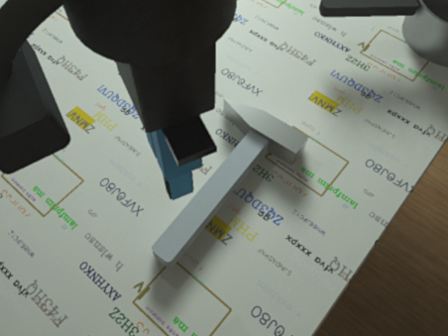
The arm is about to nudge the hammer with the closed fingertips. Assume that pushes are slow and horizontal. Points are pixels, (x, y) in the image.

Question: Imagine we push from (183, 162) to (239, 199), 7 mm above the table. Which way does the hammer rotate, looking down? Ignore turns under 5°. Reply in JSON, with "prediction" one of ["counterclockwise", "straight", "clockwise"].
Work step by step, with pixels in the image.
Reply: In the image, it goes mostly right.
The center of mass is at (263, 138).
The push's line passes below the center of mass.
Pushing right, below the center of mass, turns it counterclockwise.
Answer: {"prediction": "counterclockwise"}
